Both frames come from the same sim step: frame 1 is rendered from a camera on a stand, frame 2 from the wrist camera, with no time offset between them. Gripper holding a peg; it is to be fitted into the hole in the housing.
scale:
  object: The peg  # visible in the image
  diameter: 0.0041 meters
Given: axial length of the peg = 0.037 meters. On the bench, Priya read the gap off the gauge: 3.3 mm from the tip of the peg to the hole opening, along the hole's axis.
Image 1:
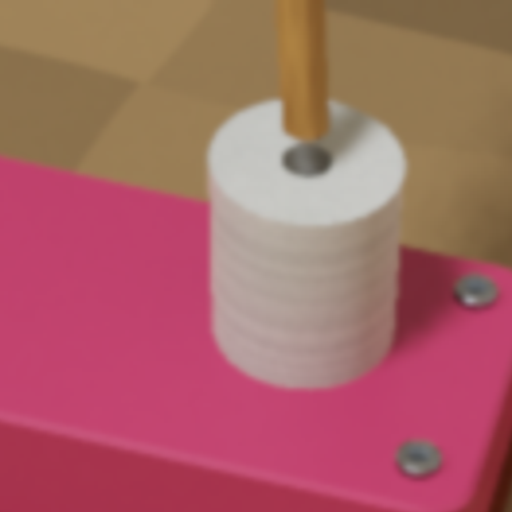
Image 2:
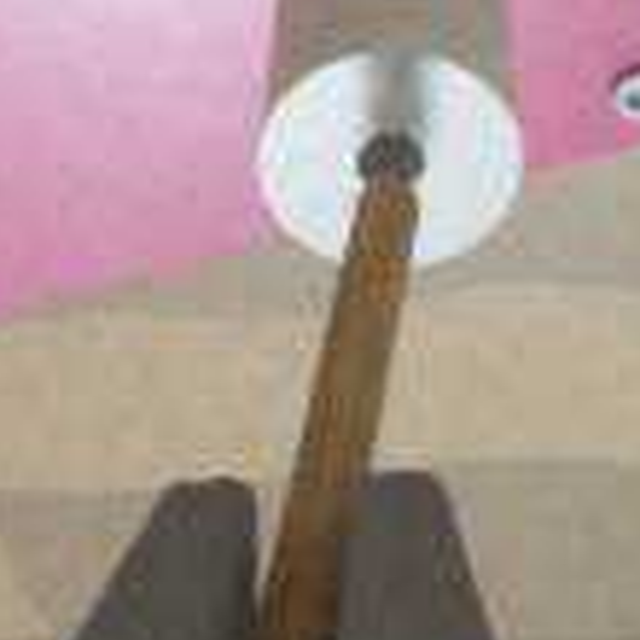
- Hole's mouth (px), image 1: (307,160)
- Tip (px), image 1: (306,130)
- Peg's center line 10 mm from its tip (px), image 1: (300,19)
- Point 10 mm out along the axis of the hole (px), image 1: (309,61)
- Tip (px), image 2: (389,203)
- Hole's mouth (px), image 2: (390,162)
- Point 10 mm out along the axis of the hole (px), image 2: (387,279)
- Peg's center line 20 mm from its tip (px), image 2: (337,443)
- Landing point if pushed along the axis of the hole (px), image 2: (390,166)
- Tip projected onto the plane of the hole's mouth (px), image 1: (305,162)
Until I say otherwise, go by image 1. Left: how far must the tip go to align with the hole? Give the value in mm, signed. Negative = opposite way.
-0.1
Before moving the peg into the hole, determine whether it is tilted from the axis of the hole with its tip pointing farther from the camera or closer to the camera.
Closer
